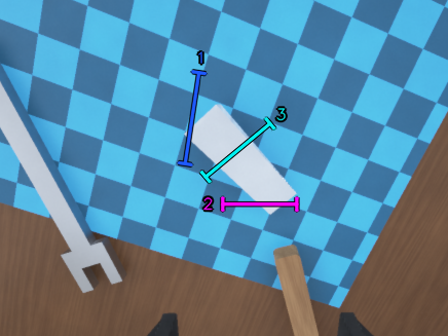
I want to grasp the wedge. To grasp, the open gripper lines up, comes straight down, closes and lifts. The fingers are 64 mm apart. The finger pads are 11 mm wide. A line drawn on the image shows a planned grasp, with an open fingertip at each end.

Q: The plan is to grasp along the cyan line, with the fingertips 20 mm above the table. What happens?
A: It's held firmly, and lifts cleanly.
